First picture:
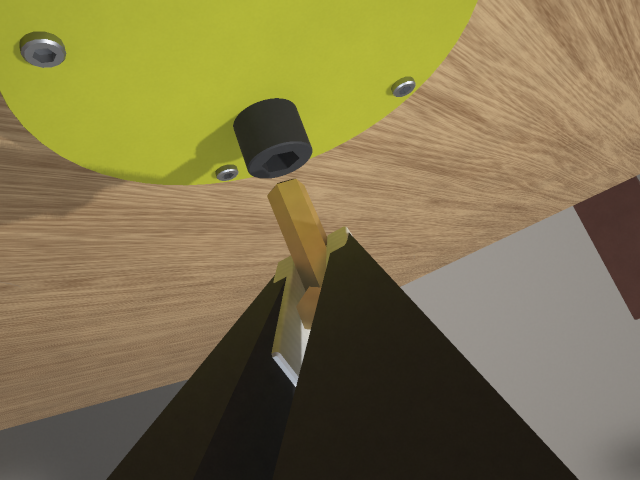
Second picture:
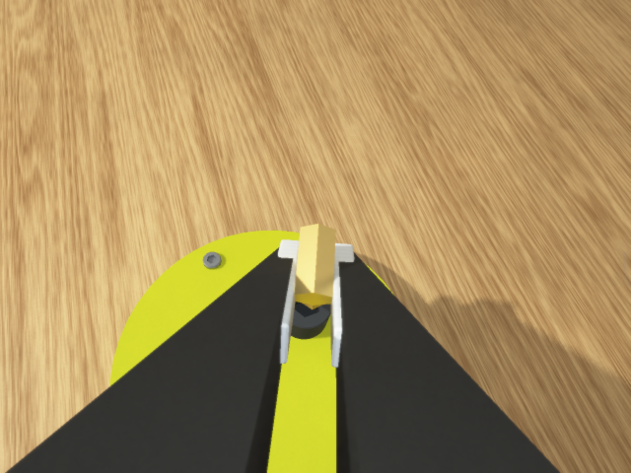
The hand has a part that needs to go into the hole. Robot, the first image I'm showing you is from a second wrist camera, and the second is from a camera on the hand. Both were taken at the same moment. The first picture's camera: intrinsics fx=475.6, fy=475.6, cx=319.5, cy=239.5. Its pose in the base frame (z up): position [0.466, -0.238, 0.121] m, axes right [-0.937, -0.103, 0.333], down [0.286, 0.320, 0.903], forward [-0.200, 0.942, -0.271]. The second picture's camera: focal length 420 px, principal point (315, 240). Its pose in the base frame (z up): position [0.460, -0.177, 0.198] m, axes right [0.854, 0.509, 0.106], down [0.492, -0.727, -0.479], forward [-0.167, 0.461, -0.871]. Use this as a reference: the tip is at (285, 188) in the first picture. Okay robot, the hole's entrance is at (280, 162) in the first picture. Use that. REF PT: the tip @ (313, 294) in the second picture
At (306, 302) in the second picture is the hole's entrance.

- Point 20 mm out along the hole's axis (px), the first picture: (306, 232)
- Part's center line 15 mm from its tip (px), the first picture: (306, 239)
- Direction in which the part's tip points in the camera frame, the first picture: [-0.37, -0.86, 0.35]
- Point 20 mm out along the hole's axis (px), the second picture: (313, 278)
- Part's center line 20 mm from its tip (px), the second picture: (315, 272)
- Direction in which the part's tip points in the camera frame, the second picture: [-0.03, 0.42, 0.91]
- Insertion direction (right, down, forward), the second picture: [-0.11, 0.48, 0.87]
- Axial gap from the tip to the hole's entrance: 7.0 mm
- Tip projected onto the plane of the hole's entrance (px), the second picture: (311, 302)
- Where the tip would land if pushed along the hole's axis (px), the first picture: (276, 164)
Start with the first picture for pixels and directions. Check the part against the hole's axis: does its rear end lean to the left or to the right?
Right
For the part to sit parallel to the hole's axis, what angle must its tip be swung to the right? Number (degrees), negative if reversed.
3
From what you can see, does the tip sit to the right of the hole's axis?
No
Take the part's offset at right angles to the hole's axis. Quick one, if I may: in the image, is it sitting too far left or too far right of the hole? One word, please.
left
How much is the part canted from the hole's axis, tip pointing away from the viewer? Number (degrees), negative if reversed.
5
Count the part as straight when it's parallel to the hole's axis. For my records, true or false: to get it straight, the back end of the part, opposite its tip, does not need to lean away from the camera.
False
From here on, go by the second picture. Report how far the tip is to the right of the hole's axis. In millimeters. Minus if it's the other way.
1.4
